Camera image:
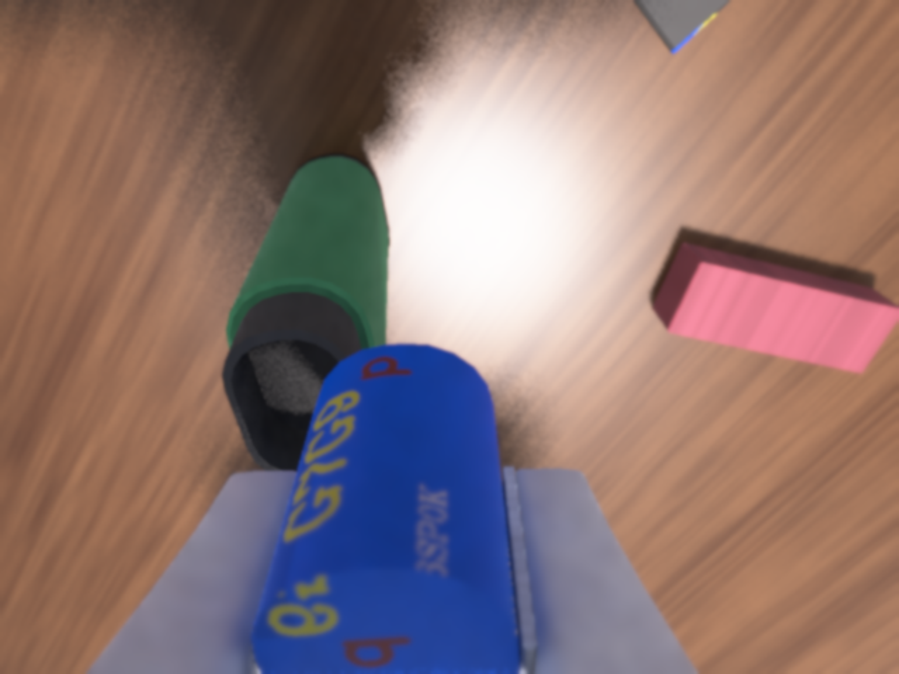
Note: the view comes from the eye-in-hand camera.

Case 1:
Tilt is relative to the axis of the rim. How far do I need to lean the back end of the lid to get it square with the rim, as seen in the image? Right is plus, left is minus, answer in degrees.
3.5°

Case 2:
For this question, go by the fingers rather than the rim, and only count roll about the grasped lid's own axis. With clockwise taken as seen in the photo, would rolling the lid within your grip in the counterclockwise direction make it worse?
Yes

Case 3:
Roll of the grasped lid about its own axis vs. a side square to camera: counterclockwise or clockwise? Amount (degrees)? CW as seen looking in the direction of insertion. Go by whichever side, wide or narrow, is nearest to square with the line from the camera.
Counterclockwise, 10.3°

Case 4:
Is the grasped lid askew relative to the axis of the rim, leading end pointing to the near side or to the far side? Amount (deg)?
Near side, 1.4°

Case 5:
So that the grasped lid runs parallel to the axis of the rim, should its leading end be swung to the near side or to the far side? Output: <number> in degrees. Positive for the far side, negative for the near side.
1.4

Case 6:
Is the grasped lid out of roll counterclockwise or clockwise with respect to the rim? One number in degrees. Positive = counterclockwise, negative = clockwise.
-2.5

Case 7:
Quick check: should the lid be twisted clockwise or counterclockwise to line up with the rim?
counterclockwise

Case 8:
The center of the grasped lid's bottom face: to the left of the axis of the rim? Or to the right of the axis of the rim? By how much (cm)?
Right, 1.23 cm

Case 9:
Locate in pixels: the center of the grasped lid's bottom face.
(411, 441)

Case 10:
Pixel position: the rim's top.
(298, 411)

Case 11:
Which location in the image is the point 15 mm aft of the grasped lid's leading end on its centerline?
(402, 557)

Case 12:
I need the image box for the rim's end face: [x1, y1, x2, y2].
[222, 329, 368, 481]

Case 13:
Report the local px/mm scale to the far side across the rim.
7.3

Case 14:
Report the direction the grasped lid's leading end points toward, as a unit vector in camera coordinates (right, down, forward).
[-0.01, -0.51, 0.86]

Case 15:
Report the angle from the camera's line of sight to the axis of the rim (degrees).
37.9°

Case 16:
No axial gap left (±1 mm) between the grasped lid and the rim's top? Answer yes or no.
No

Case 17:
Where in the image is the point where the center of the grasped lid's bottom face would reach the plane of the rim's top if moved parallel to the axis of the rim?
(410, 414)

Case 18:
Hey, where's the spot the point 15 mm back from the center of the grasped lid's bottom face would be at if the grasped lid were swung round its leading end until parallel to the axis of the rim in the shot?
(414, 555)
